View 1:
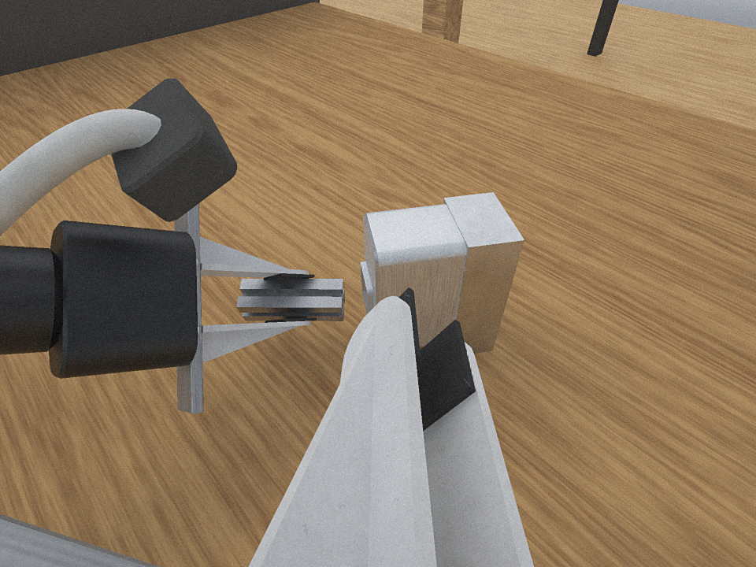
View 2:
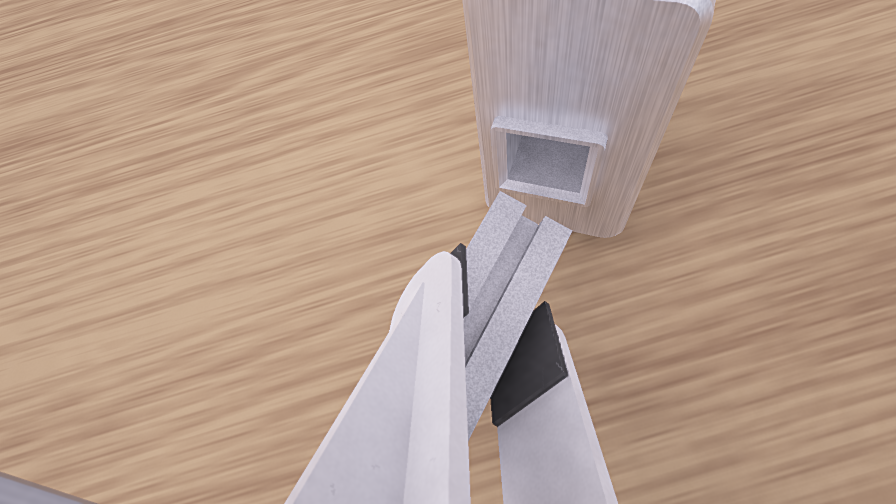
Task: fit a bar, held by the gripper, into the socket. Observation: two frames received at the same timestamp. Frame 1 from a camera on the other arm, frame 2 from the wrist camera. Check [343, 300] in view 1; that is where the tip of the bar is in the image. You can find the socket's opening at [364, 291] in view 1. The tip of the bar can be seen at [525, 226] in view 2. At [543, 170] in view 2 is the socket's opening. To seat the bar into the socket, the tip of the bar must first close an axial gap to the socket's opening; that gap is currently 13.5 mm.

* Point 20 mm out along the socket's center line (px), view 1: [332, 295]
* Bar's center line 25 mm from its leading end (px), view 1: [304, 300]
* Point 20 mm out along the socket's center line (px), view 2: [523, 235]
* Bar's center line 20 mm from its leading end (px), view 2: [490, 289]
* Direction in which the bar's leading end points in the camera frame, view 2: [0.48, -0.81, 0.33]
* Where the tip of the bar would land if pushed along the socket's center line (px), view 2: [537, 184]
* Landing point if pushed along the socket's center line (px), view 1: [364, 297]
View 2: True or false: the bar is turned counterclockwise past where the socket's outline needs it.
False
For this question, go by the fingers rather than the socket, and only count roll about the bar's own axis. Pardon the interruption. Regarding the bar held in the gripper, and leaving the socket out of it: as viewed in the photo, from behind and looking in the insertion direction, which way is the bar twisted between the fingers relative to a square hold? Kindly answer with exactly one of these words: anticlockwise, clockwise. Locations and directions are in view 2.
anticlockwise
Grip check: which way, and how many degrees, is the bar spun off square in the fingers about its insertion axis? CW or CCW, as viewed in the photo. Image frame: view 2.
CCW 24°
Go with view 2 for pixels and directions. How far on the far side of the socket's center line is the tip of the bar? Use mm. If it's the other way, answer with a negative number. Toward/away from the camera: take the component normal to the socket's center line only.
+7.2
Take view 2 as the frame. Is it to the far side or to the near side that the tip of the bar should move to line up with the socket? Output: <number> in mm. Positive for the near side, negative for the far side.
+7.2
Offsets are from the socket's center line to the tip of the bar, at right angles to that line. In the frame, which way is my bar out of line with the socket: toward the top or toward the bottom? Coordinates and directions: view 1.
bottom
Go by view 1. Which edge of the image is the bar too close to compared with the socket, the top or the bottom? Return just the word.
bottom
